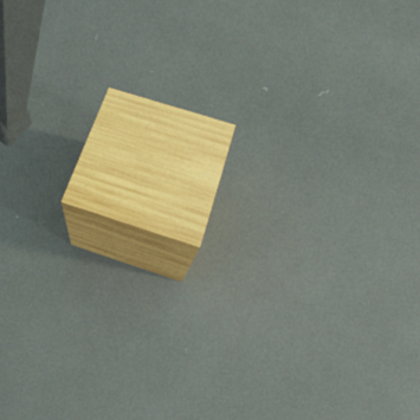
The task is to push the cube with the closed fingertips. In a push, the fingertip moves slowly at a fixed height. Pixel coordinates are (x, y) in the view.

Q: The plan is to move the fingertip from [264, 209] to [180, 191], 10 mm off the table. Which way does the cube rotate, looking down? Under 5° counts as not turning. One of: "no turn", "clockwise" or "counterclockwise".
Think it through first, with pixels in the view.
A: In the view, it goes mostly left.
The center of mass is at [147, 189]. Projected to the push's height, it's at [145, 202].
The push's line passes above the center of mass.
Pushing left, above the center of mass, turns it counterclockwise.
Answer: counterclockwise
